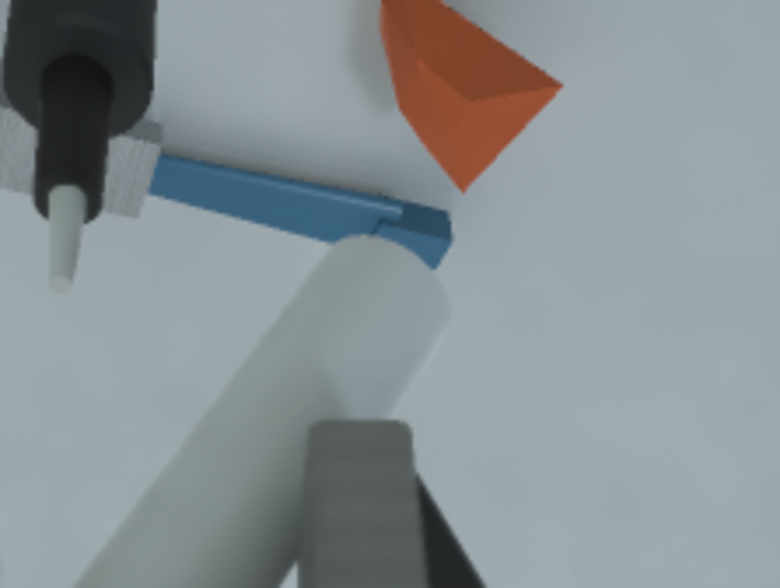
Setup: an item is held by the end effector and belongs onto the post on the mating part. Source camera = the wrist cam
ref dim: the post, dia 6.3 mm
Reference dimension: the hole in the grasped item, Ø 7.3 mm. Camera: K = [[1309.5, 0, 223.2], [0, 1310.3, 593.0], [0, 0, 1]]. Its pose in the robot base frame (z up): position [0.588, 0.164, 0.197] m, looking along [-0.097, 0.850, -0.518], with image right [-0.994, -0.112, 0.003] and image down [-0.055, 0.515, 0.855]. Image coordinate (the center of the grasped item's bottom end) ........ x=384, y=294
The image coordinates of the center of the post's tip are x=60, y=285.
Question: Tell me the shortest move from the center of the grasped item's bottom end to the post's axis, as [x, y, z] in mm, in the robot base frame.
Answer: [23.8, 6.6, 0.0]
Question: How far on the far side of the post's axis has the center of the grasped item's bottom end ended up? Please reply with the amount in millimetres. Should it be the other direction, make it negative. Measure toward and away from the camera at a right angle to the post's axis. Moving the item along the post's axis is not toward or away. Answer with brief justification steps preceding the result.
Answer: Leading end at x=384, y=294, post at x=60, y=285
Gap along the axis ≈ 4.8 mm
Pushed straight on, it lands at x=380, y=247
Its miss has a component of 38.1 px towards the camera
Scale that way ≈ 9.62 px/mm
Offset = 38.1 / 9.62 = 4.0 mm
So: -4.0
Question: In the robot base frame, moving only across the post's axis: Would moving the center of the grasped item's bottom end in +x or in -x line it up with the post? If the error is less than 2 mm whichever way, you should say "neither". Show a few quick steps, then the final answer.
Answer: Move right ≈ -24.3 mm, along [-0.99, -0.11, 0.00]
Move away from the camera ≈ 4.0 mm, along [-0.11, 0.99, 0.00]
x: -24.3 × -0.99 + 4.0 × -0.11 = 23.6 mm
So: +x
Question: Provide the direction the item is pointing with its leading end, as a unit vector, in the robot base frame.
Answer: [-0.50, -0.03, -0.87]
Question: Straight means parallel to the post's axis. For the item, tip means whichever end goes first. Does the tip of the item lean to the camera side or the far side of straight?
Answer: It leans to the far side, by 2°.
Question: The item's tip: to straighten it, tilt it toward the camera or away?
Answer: Toward, by 2°.
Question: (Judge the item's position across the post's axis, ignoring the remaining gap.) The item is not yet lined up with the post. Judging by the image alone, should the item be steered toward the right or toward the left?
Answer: Toward the left
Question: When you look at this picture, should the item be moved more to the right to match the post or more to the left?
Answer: left
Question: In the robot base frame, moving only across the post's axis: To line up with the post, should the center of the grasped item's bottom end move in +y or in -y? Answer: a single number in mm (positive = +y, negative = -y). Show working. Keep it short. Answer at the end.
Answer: Move right ≈ -24.3 mm, along [-0.99, -0.11, 0.00]
Move away from the camera ≈ 4.0 mm, along [-0.11, 0.99, 0.00]
y: -24.3 × -0.11 + 4.0 × 0.99 = 6.6 mm
So: 6.6
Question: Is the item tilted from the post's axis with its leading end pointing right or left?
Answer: Right
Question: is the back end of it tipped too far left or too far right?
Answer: left
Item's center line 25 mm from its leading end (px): x=213, y=537
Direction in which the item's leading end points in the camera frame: [0.50, -0.73, 0.47]
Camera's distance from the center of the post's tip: 10.5 cm
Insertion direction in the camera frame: [0.00, -0.86, 0.52]
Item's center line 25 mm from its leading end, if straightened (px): x=411, y=586
